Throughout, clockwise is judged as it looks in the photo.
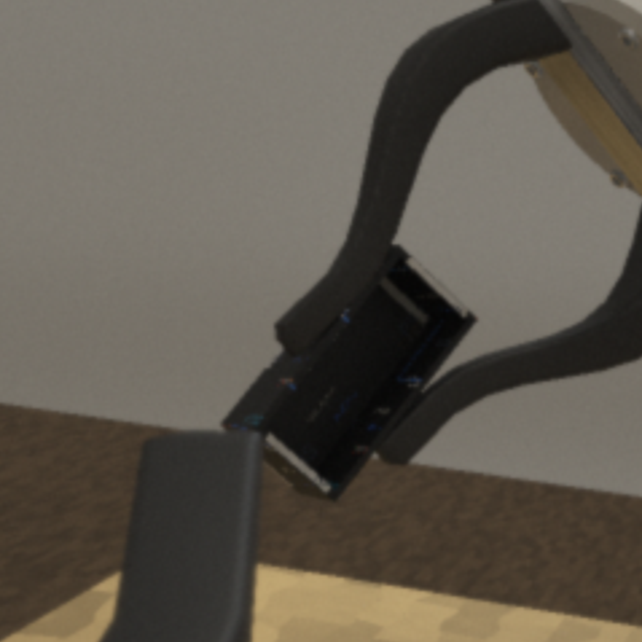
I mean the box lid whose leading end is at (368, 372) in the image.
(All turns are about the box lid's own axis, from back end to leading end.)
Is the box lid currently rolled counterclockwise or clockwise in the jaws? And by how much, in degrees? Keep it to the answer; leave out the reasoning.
Counterclockwise, 7°
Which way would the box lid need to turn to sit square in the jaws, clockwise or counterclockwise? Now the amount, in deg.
Clockwise, 7°
